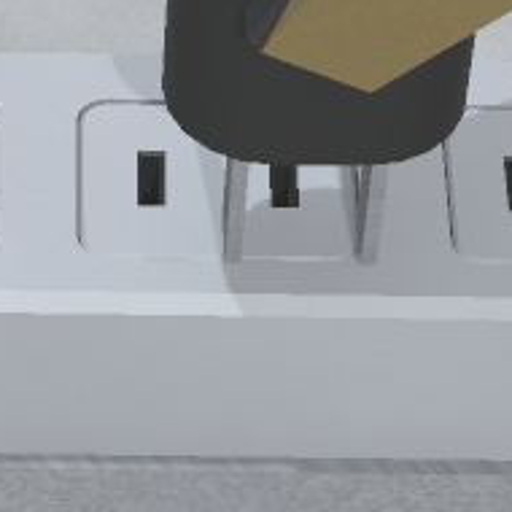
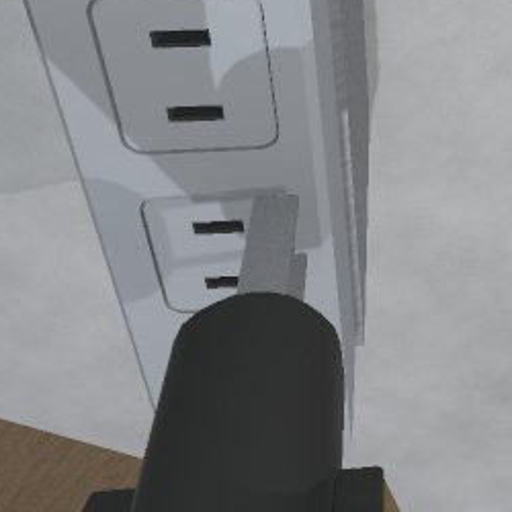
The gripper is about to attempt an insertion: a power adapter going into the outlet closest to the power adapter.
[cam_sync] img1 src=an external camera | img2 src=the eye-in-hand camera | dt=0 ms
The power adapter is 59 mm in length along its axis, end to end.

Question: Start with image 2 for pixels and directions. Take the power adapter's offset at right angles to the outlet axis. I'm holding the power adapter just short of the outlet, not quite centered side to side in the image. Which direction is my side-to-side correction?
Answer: Leftward.

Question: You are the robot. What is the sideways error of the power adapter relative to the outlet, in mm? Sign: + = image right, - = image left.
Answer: +7.8 mm

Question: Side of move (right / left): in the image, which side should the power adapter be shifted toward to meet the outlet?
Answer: Left

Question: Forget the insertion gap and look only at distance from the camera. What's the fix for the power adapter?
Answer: Move it away from the camera.

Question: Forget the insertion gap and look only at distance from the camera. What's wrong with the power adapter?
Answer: Too close to the camera.
